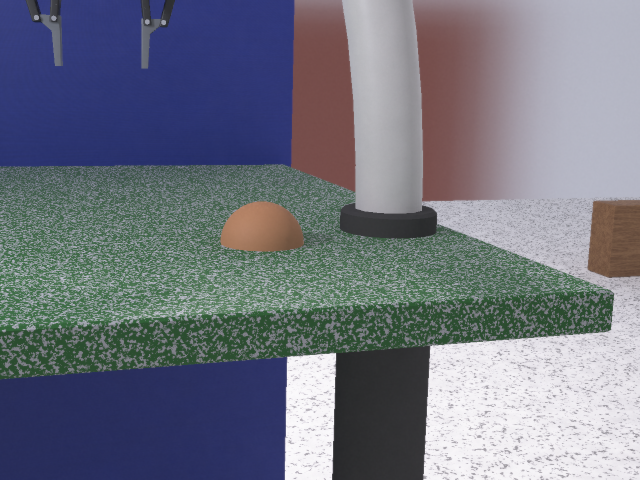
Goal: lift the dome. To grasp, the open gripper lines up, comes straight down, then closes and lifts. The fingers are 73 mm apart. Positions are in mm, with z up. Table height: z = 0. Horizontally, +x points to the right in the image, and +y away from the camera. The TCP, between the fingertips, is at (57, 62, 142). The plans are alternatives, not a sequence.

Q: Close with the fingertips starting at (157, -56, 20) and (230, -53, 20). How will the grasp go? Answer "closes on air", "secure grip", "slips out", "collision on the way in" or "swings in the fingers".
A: collision on the way in

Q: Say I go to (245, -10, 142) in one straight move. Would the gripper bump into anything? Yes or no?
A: No

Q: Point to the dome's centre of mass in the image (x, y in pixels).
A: (262, 227)
